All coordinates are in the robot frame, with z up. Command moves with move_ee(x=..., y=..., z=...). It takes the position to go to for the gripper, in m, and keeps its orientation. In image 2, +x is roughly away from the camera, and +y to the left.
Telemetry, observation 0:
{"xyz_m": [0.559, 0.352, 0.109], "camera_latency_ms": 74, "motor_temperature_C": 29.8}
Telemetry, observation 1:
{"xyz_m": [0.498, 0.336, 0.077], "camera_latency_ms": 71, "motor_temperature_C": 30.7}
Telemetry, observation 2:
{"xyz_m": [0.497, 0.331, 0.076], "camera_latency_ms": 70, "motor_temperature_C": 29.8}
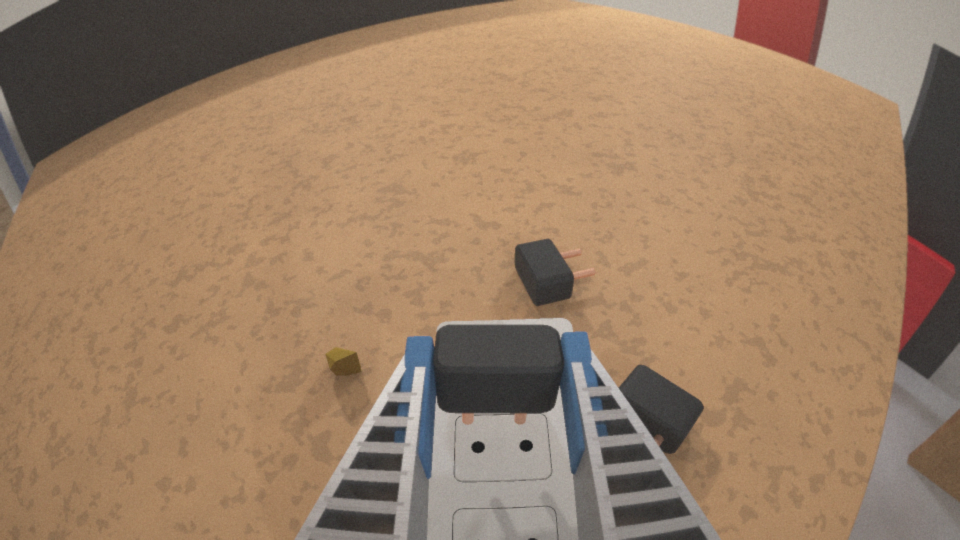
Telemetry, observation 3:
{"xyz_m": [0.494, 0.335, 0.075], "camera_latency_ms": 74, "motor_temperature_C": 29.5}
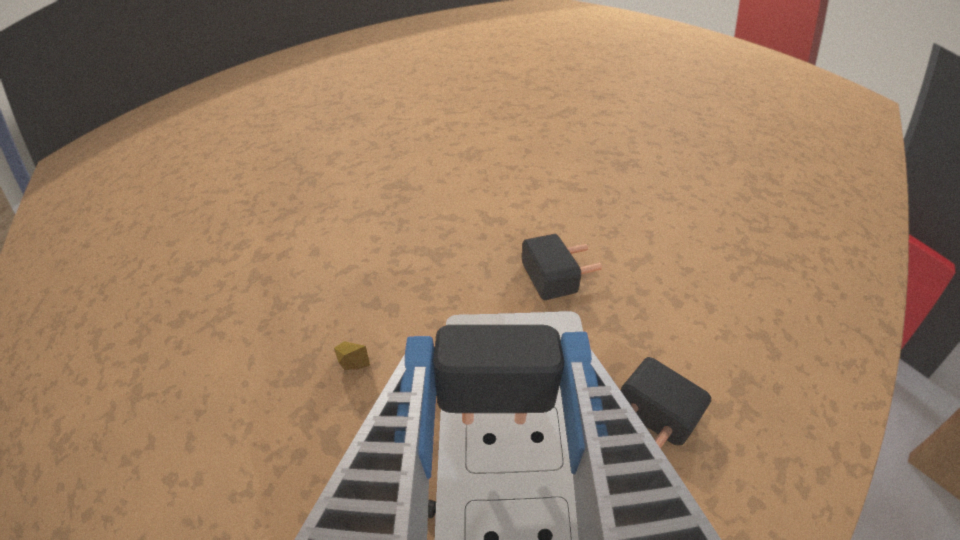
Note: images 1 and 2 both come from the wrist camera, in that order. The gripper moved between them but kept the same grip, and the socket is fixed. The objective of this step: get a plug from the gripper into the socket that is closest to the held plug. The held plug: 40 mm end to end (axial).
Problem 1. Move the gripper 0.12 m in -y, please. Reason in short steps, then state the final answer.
Now at [0.494, 0.335, 0.075]
Move by [0.000, -0.120, 0.000]
x: 0.494 + 0.000 = 0.494
y: 0.335 - 0.120 = 0.215
z: 0.075 + 0.000 = 0.075
Final answer: move_ee(x=0.494, y=0.215, z=0.075)
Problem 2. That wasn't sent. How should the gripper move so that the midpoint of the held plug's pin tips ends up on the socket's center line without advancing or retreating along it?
move_ee(x=0.495, y=0.327, z=0.075)
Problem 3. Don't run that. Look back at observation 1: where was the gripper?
[0.498, 0.336, 0.077]
